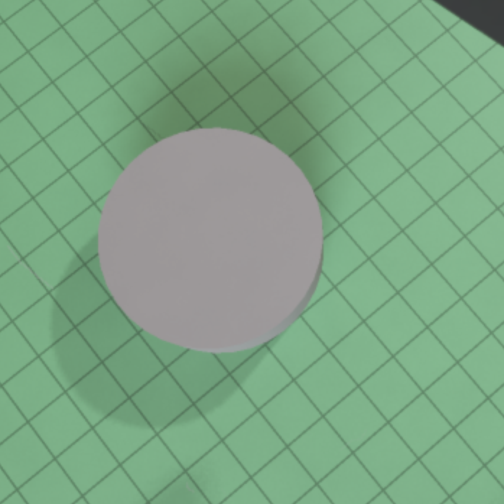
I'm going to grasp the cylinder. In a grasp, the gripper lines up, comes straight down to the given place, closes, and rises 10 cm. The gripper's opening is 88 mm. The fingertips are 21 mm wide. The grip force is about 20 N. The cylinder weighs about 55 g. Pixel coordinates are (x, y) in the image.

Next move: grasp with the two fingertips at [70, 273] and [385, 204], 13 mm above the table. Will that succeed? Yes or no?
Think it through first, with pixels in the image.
Way in: clear.
The fingers overlap it by 10 mm from their tips.
Width at the pads: 58 mm
Once gripped, the pads press on it head-on.
Weight: about 55 g
Center of mass: [216, 243], 0 mm horizontally from the middle of where it's gripped
The pads can hold that.
Answer: Yes
